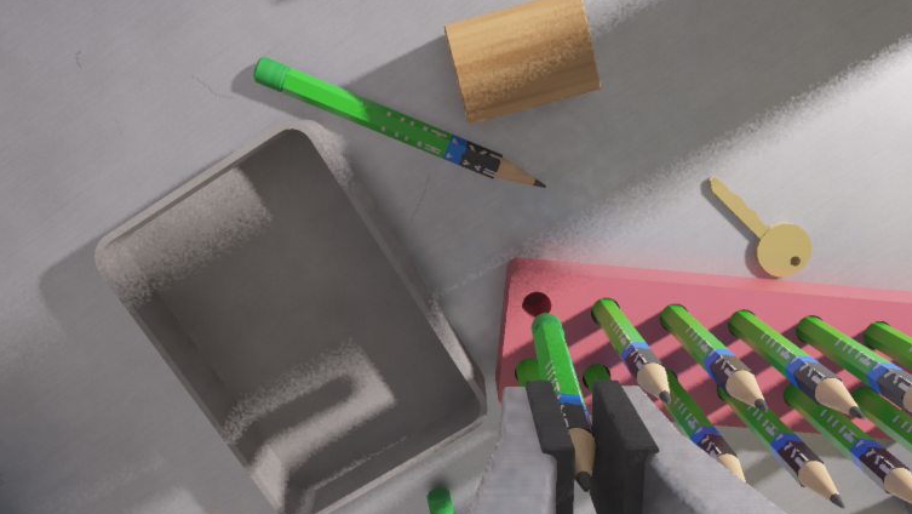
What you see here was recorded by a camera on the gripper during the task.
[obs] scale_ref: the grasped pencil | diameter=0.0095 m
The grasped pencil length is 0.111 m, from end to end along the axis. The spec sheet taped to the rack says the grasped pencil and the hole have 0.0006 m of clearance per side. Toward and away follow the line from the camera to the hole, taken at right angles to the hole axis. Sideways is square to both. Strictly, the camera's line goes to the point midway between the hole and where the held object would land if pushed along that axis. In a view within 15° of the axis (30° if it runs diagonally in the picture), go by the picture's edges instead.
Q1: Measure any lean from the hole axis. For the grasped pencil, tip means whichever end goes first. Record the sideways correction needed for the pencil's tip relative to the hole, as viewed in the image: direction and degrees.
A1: Left, 2°

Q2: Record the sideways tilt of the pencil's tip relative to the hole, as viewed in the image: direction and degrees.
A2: Right, 2°

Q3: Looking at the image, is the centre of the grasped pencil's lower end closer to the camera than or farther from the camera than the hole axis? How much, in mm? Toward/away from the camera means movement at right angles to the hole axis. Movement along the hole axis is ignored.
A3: 2.7 mm closer

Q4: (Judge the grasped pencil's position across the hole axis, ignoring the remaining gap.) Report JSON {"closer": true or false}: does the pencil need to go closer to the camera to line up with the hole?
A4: {"closer": false}

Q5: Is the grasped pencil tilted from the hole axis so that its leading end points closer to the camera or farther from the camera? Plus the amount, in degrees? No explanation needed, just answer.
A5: 1° farther

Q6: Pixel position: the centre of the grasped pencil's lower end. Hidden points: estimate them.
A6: [546, 326]

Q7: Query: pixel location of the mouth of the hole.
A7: [536, 306]

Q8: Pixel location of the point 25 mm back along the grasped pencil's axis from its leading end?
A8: [551, 350]

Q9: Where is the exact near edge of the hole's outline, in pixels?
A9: [531, 292]

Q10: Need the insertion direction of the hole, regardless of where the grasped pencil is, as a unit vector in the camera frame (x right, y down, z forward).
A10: [-0.01, -0.24, 0.97]

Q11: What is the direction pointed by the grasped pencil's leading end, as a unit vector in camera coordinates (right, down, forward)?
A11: [0.03, -0.23, 0.97]

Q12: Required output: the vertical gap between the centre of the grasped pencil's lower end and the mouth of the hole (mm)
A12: 36.7

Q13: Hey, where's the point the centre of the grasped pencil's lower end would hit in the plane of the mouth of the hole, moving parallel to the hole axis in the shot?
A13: [535, 298]
